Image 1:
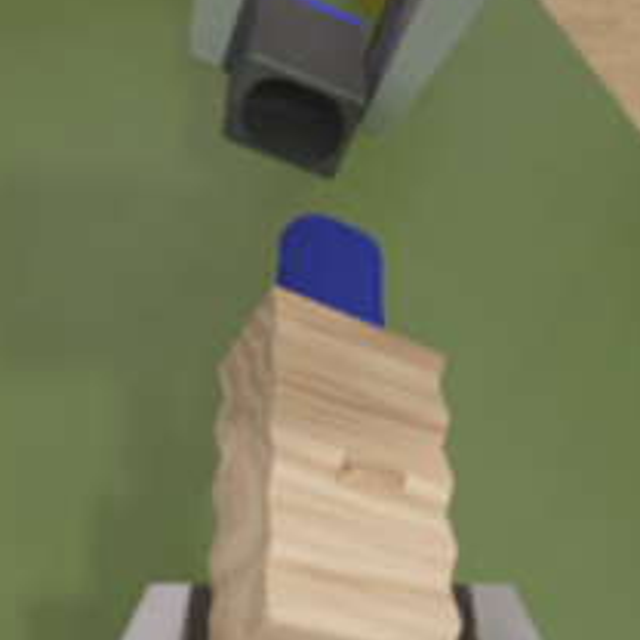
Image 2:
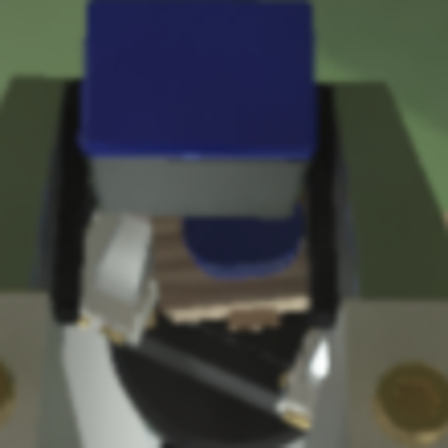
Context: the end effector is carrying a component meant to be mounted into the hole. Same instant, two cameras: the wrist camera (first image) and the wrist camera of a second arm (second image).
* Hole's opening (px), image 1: [293, 122]
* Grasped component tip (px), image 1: [330, 248]
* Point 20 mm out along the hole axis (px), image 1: [290, 199]
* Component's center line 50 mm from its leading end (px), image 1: [330, 542]
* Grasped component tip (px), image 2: [243, 225]
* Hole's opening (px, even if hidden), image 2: [197, 148]
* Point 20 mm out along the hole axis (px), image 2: [196, 193]
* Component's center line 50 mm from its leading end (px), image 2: [246, 257]
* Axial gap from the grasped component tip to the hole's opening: 30.3 mm
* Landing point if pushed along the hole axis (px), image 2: [254, 163]
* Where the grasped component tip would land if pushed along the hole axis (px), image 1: [330, 127]
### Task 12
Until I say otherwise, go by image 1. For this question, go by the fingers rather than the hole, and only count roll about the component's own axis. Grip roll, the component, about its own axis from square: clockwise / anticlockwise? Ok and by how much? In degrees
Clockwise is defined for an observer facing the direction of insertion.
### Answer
Clockwise, 30°
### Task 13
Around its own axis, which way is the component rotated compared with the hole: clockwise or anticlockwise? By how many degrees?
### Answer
Clockwise, 6°
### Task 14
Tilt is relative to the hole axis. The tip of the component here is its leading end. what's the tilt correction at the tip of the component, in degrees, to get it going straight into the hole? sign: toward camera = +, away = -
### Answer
-7°
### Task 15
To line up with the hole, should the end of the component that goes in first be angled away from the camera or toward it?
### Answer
away
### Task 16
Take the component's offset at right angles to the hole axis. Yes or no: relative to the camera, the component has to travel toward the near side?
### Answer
Yes
